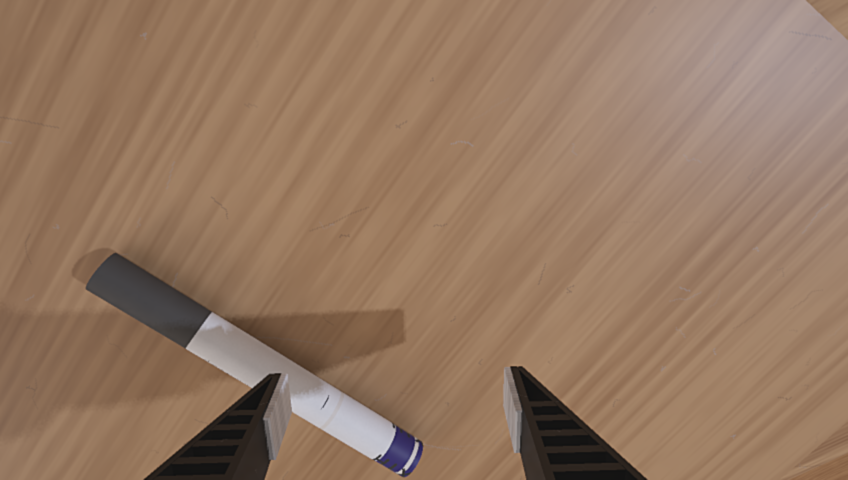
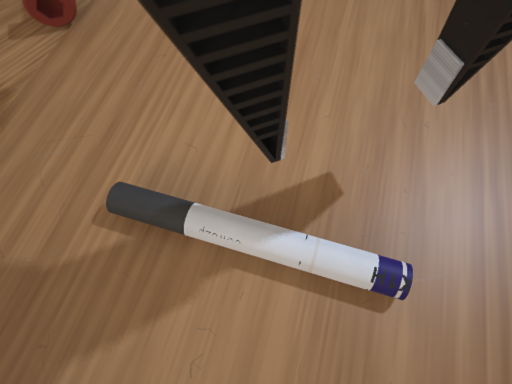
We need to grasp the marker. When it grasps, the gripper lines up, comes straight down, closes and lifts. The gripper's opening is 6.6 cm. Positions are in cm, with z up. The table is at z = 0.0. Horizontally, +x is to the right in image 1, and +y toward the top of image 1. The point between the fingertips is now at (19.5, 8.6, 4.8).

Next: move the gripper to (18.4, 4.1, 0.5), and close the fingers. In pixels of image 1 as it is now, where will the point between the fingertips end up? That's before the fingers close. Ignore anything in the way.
(374, 420)

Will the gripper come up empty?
No.

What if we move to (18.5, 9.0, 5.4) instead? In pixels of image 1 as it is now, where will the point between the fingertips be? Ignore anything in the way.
(358, 391)
